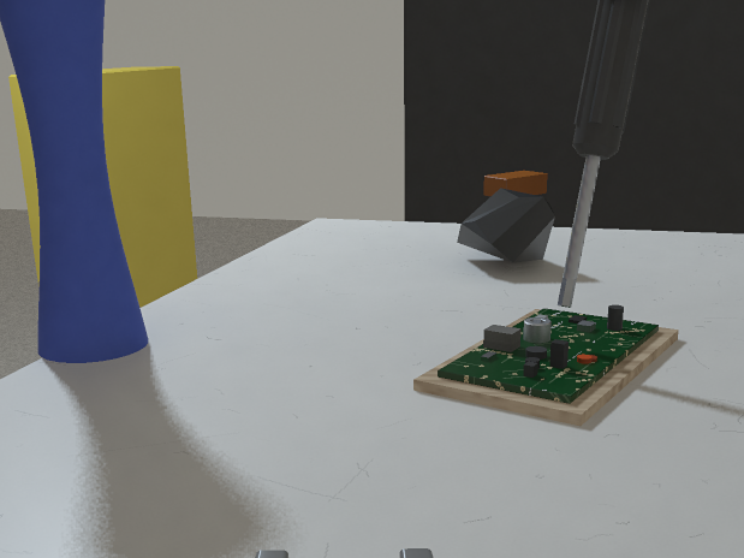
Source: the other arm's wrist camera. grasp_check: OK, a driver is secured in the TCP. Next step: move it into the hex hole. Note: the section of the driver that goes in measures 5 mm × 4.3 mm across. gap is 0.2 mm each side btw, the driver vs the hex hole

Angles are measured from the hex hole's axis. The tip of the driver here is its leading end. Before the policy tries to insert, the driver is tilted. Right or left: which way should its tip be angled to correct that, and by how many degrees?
Right, 8 degrees
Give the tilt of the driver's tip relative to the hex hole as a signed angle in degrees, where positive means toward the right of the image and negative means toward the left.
-8°
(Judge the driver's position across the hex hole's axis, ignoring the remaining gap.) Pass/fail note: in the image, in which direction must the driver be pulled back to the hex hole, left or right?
Left
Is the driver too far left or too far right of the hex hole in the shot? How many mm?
Right, 9.0 mm
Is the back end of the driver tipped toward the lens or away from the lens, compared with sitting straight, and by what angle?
Away from the lens, 16°
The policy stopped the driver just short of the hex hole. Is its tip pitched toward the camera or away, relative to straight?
Its tip is pitched toward the camera.
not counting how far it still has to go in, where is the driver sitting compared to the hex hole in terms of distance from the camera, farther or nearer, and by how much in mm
nearer, 3.9 mm
